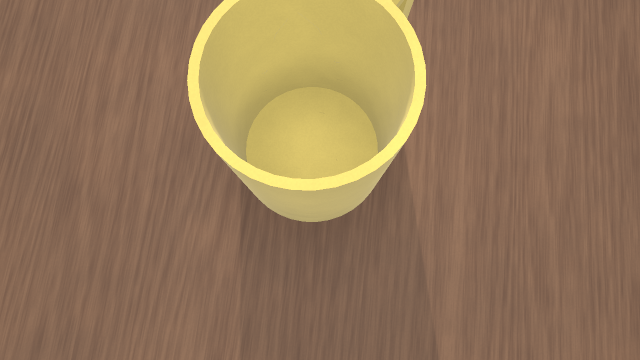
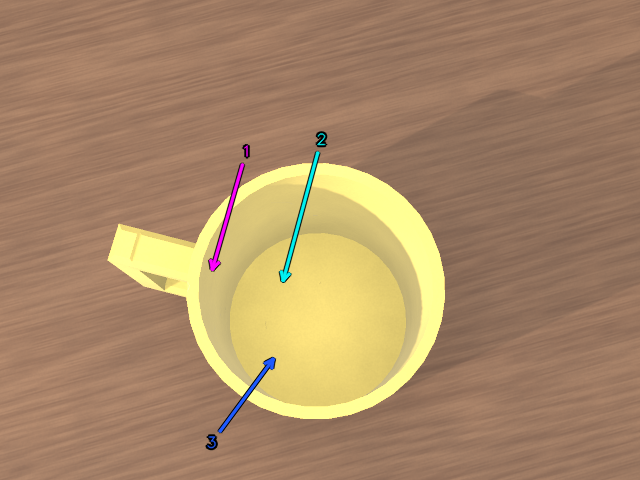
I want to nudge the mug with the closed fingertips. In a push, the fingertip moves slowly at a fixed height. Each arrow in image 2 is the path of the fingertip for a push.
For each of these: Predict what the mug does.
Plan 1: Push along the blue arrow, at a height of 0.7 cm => It slides along with almost no turn.
